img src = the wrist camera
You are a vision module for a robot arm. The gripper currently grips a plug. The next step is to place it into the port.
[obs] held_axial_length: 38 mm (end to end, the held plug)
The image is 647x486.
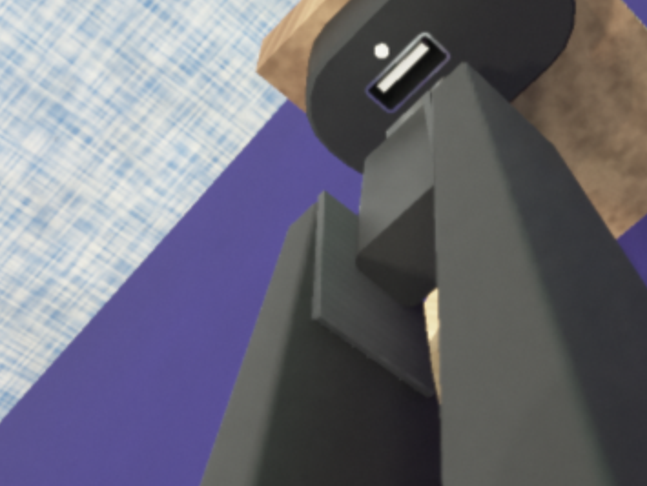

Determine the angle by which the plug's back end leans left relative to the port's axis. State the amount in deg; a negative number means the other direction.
+3
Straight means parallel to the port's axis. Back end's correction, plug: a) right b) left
a
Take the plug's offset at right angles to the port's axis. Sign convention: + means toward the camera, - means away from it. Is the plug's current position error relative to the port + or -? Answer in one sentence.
The error is -.
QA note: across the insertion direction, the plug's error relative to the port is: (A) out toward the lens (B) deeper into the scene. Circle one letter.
B
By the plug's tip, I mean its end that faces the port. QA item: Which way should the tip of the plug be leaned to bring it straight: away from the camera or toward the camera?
The tip should be leaned 4° toward the camera.
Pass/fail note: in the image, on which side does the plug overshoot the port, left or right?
Right
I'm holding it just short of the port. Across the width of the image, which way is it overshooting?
To the right.
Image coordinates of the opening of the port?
(407, 73)
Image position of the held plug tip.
(426, 113)
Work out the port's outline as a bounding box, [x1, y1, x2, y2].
[366, 33, 448, 111]
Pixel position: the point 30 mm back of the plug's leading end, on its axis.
(429, 207)
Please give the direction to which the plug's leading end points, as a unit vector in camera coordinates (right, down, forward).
[-0.07, -0.46, 0.88]
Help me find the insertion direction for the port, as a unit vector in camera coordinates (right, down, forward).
[-0.14, -0.51, 0.85]
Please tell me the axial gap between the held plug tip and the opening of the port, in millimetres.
10.4 mm
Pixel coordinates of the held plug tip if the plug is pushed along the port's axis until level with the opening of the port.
(421, 85)
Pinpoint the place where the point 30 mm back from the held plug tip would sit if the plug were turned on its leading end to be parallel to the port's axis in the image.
(445, 221)
